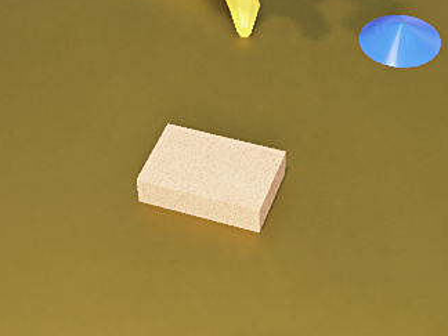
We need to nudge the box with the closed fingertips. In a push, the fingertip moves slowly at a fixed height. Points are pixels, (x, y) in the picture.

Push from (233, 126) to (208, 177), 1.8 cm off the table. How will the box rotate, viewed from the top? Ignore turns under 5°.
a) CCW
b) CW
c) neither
c
